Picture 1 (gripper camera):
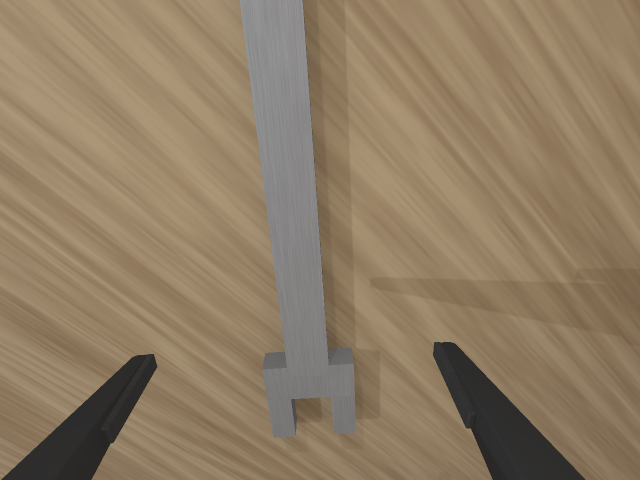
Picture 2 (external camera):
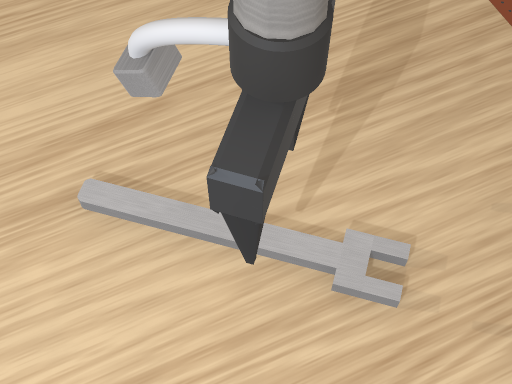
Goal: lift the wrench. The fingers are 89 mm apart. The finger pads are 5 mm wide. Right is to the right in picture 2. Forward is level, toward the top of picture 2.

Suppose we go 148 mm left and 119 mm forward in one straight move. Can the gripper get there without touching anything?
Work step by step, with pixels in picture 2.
Path of the gripper's tip: (271, 201) to (82, 69)
Height above the table: 68 mm to 68 mm
Nothing is in the way.
Answer: Yes
